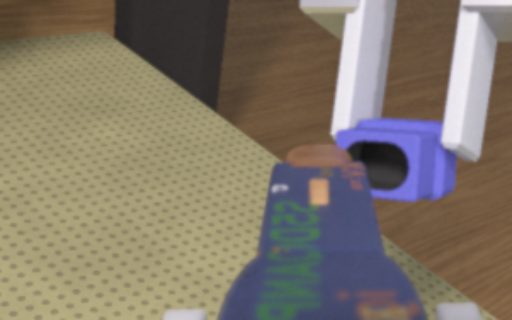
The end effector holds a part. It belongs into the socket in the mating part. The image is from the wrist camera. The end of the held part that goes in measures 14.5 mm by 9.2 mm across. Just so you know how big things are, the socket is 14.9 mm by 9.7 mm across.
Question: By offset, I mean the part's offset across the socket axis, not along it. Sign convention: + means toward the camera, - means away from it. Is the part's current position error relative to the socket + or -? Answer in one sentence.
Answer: The error is -.

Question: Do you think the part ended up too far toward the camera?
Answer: No

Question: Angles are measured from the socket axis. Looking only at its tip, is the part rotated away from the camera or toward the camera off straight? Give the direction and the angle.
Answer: Away from the camera, 25°

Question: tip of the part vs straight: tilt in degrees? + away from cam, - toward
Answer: +25°

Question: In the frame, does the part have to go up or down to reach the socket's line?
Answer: It has to go down in the frame.

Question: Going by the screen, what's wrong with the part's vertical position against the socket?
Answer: It's high

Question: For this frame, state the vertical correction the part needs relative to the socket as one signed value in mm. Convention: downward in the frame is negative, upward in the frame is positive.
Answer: -2.6 mm

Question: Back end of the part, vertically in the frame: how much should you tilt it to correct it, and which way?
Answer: 16°, up

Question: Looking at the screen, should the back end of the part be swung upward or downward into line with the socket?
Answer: upward

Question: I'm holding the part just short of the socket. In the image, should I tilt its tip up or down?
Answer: Down
